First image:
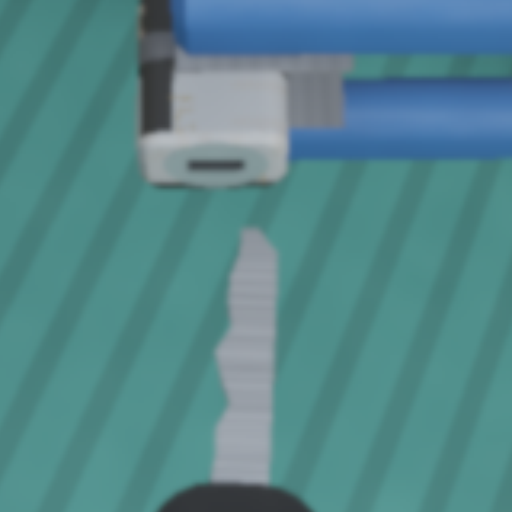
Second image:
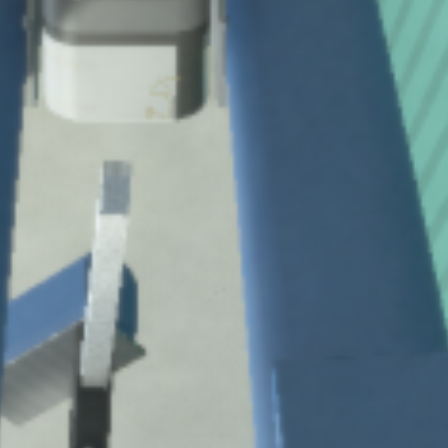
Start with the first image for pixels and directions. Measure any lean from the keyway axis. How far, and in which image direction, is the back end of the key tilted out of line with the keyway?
3.4° to the left
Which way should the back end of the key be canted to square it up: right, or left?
It should be canted right.
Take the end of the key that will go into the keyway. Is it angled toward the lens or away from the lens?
Away from the lens
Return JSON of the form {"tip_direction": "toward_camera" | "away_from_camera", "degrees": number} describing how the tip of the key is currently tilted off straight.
{"tip_direction": "away_from_camera", "degrees": 4.6}
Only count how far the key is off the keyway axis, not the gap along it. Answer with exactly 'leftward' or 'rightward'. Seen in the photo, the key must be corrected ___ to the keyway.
leftward
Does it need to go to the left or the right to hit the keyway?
left
